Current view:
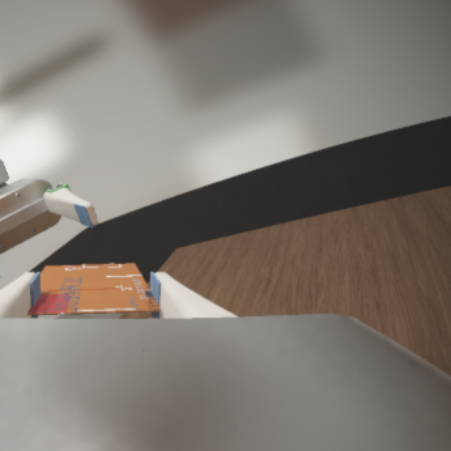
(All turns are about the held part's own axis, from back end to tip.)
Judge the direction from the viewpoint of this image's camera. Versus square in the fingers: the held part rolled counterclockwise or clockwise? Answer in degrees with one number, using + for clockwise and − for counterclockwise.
-1.8
